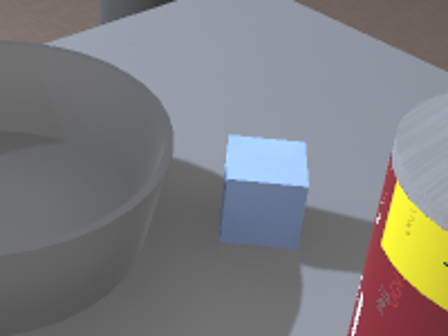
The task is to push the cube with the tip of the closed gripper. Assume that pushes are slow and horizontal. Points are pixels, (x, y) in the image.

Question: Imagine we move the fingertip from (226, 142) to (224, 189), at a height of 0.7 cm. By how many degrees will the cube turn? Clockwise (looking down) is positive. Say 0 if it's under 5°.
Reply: -21
